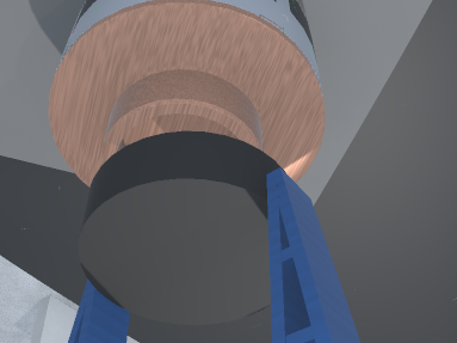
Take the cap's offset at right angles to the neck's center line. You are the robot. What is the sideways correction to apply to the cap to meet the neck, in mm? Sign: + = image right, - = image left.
-3.8 mm
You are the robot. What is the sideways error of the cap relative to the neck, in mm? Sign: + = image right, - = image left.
+3.8 mm
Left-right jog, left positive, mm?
3.8 mm
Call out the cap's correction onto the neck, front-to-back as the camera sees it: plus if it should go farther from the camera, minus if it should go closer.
+10.2 mm
